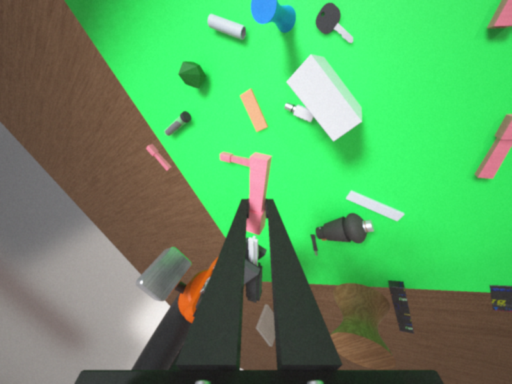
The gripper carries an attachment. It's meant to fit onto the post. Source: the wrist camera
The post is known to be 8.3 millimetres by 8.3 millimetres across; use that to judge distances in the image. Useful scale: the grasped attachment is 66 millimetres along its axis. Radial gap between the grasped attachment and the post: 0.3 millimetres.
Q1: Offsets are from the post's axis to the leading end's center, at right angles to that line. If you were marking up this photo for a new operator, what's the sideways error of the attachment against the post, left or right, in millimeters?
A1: Right, 1.8 mm
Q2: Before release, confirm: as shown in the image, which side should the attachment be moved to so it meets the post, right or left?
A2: Left
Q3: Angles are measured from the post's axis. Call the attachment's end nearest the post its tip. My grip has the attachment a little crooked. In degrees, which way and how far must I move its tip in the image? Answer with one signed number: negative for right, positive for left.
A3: -3.6°
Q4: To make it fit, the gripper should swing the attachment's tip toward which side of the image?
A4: Right
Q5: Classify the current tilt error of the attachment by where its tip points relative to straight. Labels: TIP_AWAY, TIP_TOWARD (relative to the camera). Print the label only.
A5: TIP_TOWARD
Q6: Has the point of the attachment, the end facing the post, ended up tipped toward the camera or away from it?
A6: Toward the camera
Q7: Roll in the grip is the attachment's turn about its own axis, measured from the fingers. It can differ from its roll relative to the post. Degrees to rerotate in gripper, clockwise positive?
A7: -24.0°
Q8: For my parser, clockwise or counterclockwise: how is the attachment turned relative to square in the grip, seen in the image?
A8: clockwise
